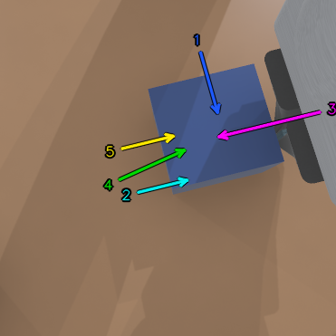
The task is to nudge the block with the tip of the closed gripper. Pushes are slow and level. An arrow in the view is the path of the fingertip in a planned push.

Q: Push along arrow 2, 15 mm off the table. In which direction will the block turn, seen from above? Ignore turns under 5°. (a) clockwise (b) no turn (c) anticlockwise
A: c
